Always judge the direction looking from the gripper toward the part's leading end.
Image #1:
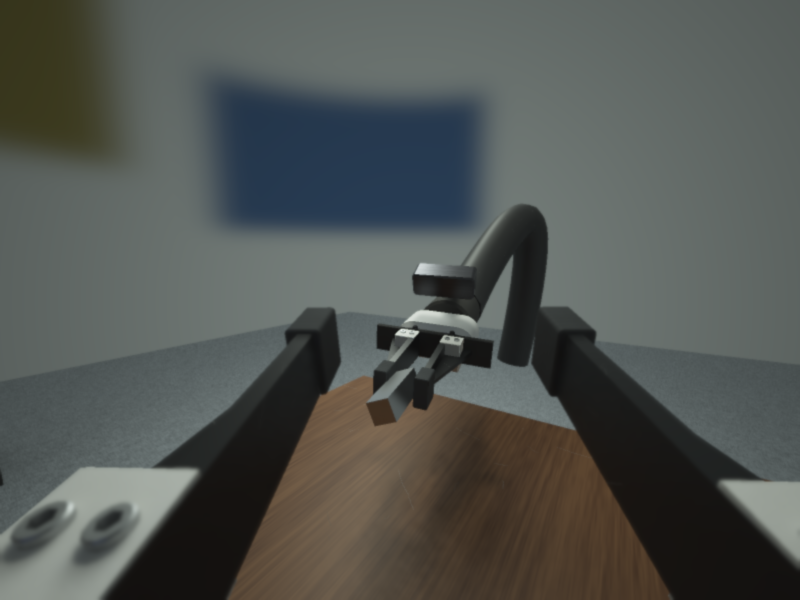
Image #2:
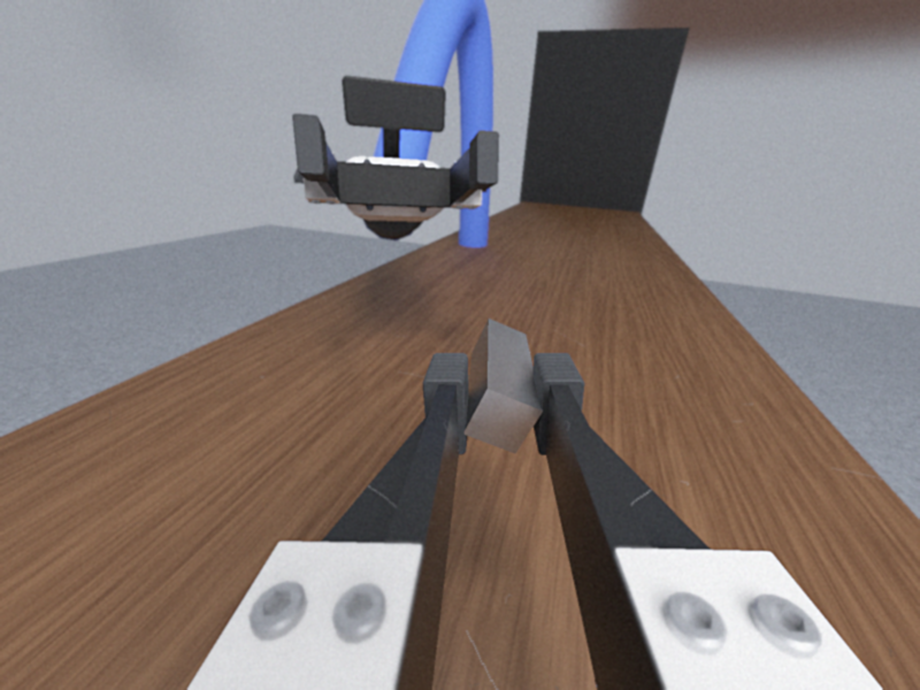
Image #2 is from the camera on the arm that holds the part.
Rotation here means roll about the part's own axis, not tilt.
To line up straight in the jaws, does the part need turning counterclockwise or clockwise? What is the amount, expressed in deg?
Counterclockwise, 25 degrees
